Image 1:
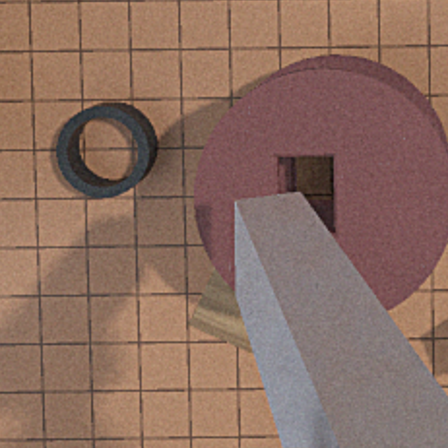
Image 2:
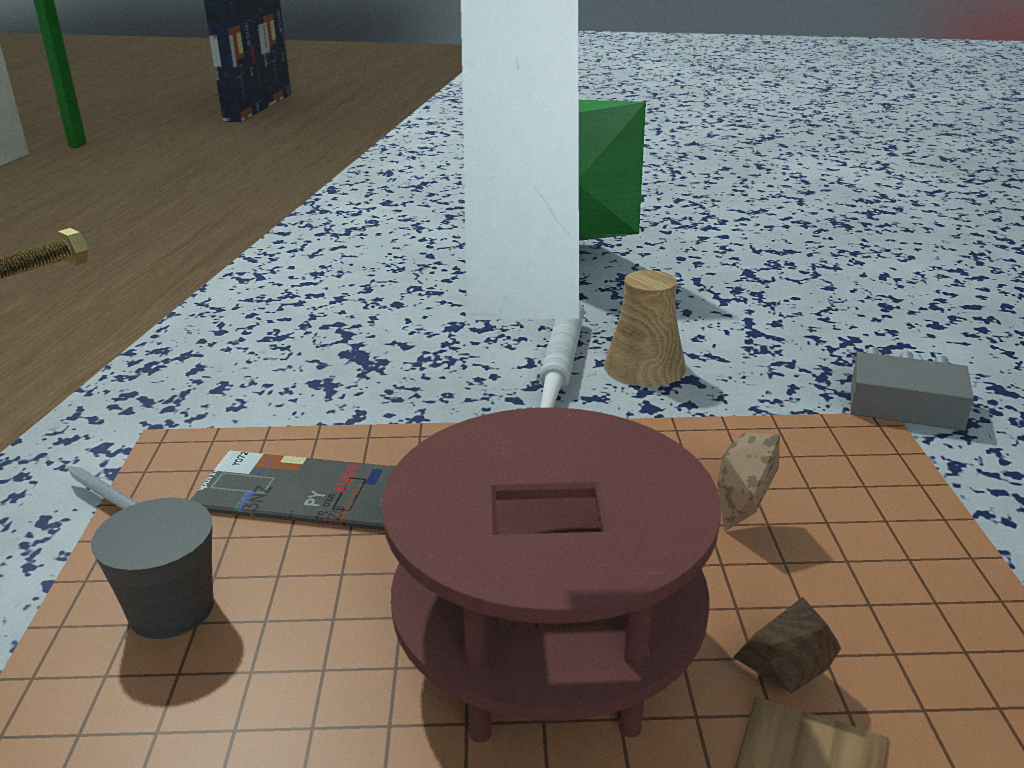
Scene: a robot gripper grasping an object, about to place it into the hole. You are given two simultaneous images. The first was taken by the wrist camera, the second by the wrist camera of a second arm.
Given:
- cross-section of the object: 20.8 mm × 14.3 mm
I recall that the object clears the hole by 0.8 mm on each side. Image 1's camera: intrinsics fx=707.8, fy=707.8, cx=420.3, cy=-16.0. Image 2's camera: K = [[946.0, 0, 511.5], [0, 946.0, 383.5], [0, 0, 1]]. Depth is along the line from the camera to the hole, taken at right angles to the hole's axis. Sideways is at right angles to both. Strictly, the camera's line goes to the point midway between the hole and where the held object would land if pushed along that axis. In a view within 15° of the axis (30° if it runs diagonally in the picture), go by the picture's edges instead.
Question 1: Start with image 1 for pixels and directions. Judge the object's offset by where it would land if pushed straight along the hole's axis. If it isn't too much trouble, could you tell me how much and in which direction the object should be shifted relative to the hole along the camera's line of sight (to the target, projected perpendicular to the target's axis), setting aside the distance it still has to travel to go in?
4.5 mm away from the camera
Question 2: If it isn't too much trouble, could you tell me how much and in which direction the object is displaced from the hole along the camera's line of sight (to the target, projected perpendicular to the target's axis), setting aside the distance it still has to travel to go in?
4.5 mm toward the camera
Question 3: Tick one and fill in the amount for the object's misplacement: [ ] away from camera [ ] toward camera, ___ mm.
Toward camera, 4.5 mm
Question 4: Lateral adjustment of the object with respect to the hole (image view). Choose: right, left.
Right
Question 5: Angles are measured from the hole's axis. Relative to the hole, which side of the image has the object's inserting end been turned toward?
Left
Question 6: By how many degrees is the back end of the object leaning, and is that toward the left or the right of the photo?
20°, toward the right.
